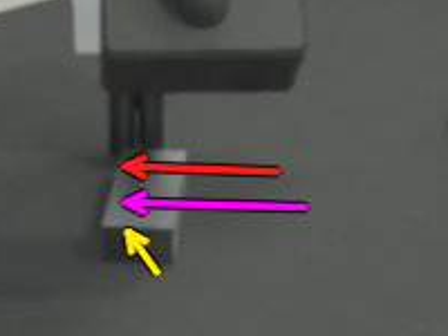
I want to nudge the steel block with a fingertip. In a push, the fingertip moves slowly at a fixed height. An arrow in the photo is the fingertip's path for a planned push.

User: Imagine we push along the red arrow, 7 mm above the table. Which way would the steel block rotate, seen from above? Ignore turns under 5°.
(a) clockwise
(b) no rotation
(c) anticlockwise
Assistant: c
